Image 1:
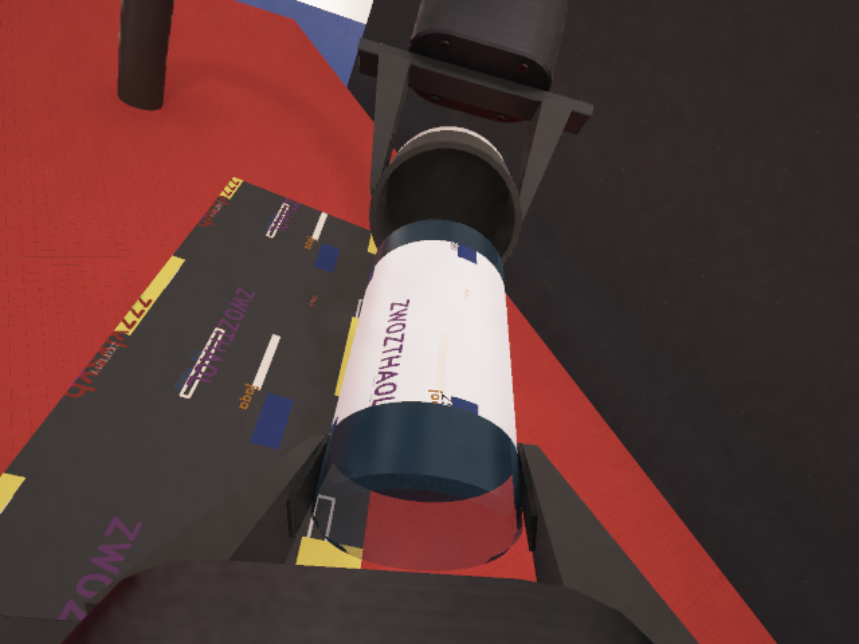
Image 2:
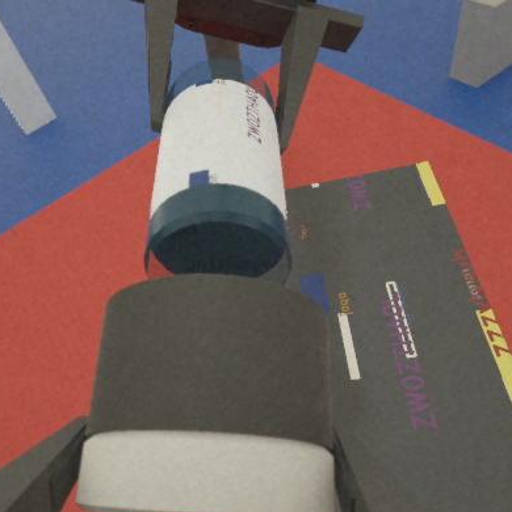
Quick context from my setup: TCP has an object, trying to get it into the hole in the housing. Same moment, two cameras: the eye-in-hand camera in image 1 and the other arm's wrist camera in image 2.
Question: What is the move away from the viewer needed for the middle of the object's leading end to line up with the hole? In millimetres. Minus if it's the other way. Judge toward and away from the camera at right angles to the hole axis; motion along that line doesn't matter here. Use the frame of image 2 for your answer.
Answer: -12

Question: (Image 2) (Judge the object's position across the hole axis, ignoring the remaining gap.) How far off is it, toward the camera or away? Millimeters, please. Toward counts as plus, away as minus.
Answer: -12 mm

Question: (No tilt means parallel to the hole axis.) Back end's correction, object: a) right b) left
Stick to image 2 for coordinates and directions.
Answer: a

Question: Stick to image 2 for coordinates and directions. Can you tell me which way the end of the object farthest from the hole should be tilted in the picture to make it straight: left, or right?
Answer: Right

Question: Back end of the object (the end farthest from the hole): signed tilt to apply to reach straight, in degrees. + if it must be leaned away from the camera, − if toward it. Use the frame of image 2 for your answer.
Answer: -15°

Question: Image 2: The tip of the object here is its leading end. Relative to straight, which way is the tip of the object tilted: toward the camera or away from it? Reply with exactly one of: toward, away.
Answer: toward

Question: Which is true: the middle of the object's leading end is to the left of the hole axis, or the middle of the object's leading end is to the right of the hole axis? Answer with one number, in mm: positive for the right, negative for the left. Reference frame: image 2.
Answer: 0
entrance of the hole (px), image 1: (444, 221)
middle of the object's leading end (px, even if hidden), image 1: (437, 272)
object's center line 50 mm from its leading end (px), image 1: (428, 382)
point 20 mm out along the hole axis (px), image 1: (442, 238)
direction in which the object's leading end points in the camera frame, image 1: [0.07, -0.69, 0.72]
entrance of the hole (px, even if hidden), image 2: (216, 321)
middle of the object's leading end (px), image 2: (217, 272)
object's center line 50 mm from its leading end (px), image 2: (219, 172)
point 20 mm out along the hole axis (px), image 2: (219, 256)
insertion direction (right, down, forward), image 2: [-0.05, 0.93, -0.36]
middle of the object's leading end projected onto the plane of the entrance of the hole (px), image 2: (213, 336)
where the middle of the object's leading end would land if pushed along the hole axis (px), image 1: (440, 252)

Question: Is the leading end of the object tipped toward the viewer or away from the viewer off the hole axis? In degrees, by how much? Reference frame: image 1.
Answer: toward, 15°
